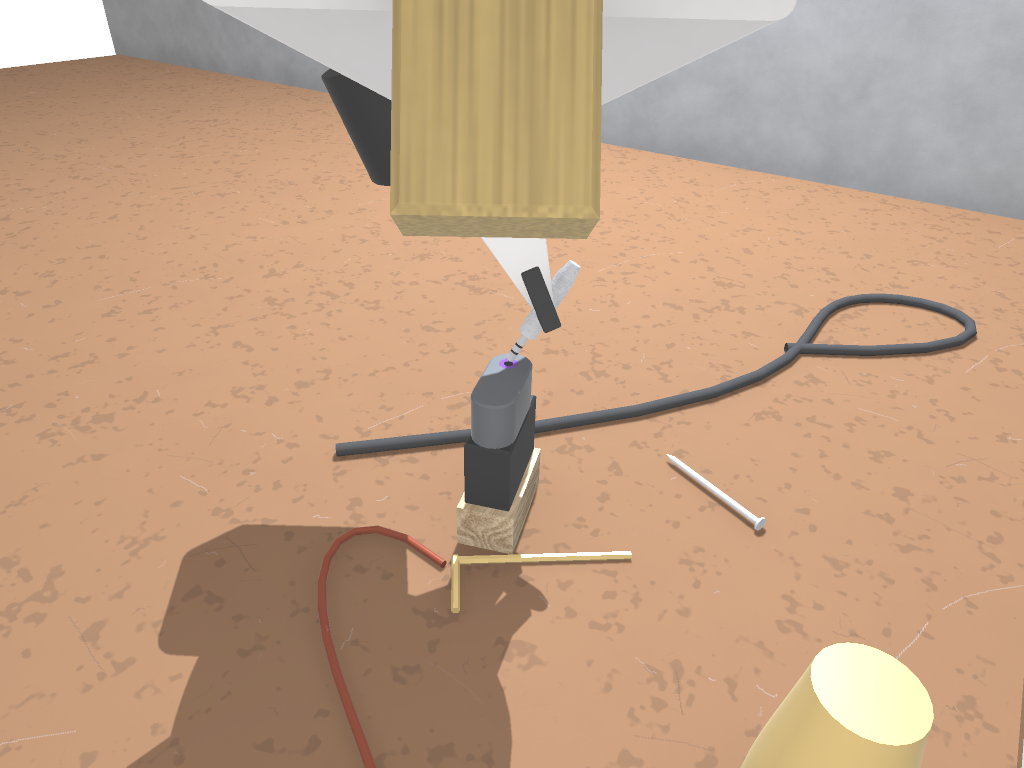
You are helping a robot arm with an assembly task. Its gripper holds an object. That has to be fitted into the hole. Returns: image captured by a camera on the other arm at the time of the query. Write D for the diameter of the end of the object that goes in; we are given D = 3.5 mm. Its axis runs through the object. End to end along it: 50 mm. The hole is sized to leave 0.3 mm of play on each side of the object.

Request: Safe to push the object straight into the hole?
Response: Not yet. Tilt the object's tail end 31 degrees to the left and 9 degrees nearer to the camera, pivoting on its lower end. Then slide it straight in.

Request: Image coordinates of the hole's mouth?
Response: (508, 363)

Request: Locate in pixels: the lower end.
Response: (508, 360)

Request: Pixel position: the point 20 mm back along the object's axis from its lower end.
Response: (534, 322)

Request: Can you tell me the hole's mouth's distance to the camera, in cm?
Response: 30.6 cm

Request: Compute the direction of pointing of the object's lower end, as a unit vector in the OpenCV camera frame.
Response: [-0.54, 0.77, 0.34]

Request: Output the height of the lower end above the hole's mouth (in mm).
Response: 1.7

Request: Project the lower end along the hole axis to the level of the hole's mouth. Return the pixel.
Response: (508, 363)
